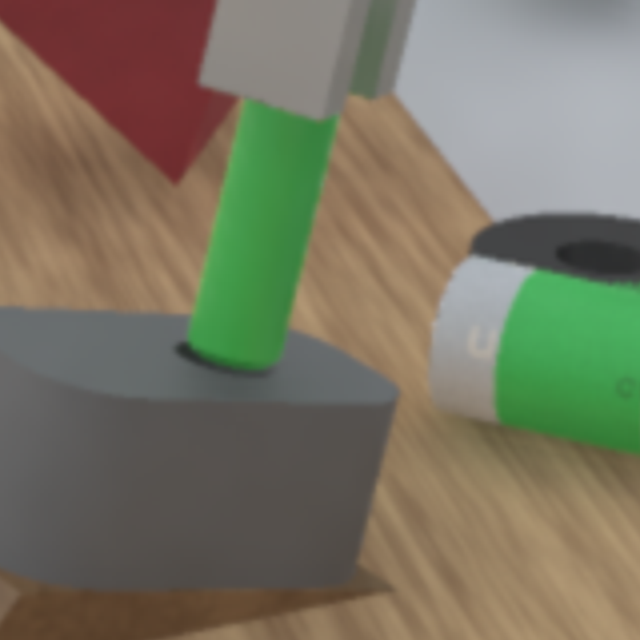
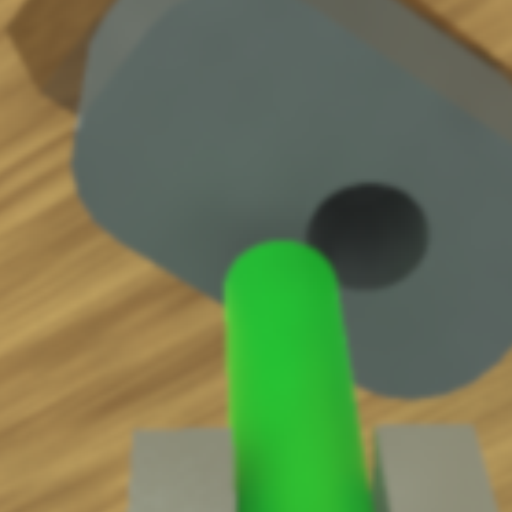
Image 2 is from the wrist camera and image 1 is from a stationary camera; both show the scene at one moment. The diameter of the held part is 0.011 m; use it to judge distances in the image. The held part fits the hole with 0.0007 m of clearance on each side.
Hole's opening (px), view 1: (225, 359)
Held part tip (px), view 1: (231, 356)
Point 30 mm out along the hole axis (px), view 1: (283, 119)
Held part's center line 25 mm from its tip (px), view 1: (281, 153)
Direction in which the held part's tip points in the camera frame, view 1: [-0.26, 0.94, 0.21]
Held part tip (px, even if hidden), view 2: (279, 283)
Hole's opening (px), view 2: (367, 237)
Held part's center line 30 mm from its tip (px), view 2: (299, 477)
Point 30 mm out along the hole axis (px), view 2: (406, 418)
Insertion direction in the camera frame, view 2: [-0.03, -0.38, 0.92]
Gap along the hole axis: 0.30 cm
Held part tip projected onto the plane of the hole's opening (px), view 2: (278, 267)
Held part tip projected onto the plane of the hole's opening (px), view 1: (225, 381)
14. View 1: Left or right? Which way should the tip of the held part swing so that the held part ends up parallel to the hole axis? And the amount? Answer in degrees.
0 degrees
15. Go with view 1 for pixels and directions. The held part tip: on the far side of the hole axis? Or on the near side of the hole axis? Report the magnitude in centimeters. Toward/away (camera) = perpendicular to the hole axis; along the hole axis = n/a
Near side, 0.95 cm
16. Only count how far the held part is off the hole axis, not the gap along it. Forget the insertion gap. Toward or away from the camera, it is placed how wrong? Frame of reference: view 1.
Too much toward the camera
